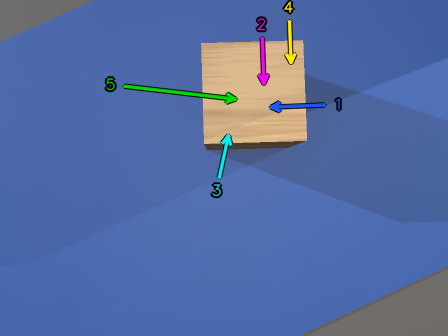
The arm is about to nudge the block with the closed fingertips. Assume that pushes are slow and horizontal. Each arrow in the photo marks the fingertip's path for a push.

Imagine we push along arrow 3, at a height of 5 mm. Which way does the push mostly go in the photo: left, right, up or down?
up

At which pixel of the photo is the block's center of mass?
(249, 101)

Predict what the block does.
It slides, and turns clockwise by about 10° (seen from above).
